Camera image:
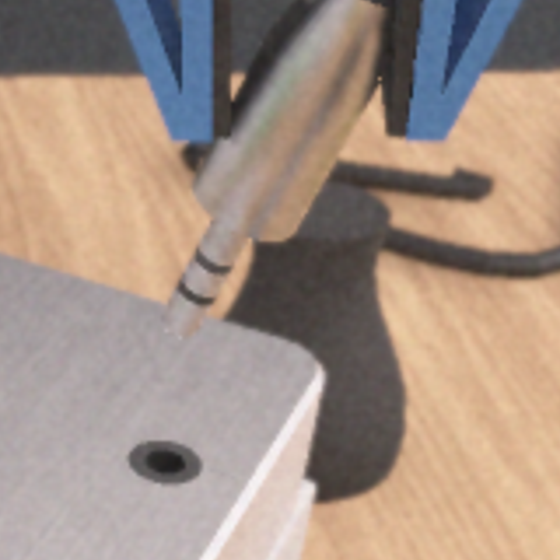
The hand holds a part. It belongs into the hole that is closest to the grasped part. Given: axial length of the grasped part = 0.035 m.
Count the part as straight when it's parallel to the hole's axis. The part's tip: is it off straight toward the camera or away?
Away, by 6°.
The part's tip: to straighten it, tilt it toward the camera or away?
Toward, by 6°.
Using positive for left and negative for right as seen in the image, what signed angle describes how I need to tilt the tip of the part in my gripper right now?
-16°
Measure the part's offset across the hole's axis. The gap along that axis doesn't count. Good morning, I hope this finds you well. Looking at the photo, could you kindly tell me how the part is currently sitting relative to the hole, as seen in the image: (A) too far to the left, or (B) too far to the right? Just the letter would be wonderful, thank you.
A
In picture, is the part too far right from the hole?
No
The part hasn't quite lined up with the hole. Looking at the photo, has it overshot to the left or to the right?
It has overshot to the left.
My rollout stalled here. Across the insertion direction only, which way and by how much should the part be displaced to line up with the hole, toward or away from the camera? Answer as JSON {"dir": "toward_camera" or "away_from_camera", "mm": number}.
{"dir": "away_from_camera", "mm": 3}
